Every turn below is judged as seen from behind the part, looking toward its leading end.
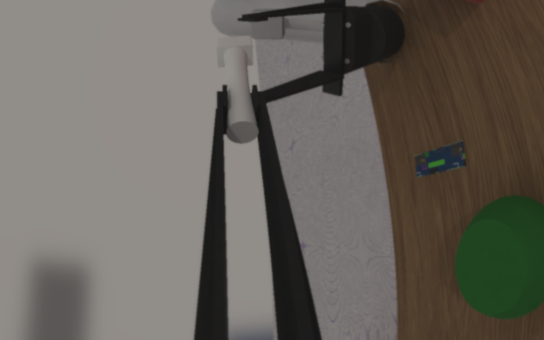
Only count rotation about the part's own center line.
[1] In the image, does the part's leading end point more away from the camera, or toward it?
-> away
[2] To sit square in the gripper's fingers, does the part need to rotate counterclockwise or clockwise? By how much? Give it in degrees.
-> clockwise, 4 deg
